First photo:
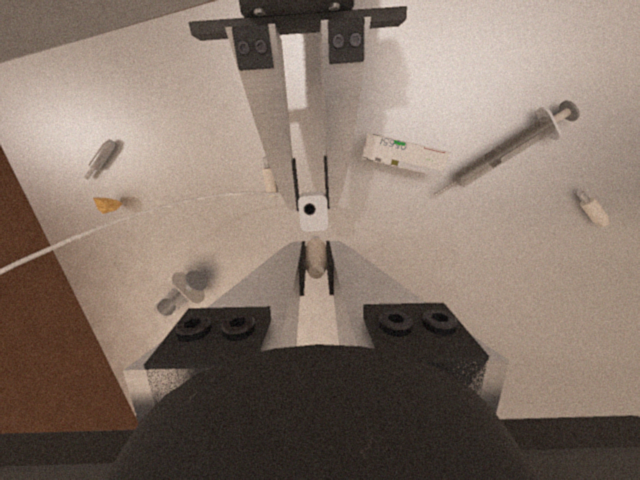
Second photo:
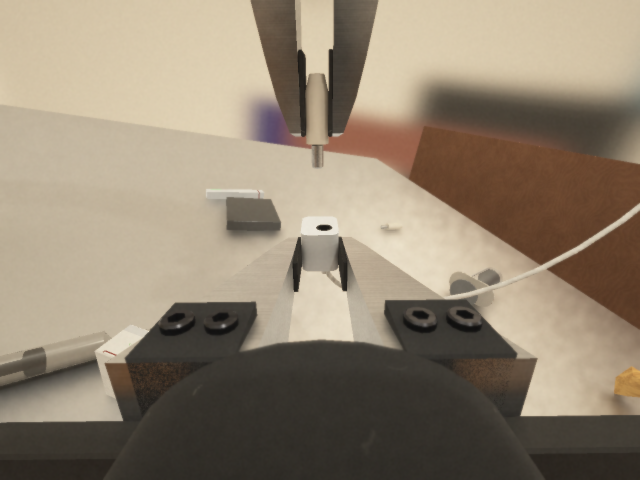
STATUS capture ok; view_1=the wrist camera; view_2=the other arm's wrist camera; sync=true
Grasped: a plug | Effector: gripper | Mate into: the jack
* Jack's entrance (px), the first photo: (309, 209)
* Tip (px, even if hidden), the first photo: (315, 240)
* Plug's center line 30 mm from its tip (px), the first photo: (316, 263)
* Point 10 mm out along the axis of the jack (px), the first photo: (309, 212)
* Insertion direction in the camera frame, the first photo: [-0.02, -0.31, 0.95]
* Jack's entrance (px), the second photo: (324, 227)
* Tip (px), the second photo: (317, 168)
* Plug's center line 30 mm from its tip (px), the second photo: (316, 96)
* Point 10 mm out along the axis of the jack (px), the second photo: (324, 207)
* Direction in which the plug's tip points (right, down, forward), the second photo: [0.01, 0.91, 0.41]
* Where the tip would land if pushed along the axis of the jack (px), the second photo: (318, 218)
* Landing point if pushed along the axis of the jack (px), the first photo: (315, 227)

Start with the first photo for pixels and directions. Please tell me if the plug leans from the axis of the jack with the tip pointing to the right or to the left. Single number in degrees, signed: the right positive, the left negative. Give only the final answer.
0.0

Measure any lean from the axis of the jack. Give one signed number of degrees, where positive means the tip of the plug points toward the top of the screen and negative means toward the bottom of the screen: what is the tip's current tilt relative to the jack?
2.3

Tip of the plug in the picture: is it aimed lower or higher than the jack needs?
higher

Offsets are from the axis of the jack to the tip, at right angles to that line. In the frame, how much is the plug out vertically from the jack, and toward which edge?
11.8 mm, toward the bottom edge

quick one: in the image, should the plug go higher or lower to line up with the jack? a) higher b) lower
a
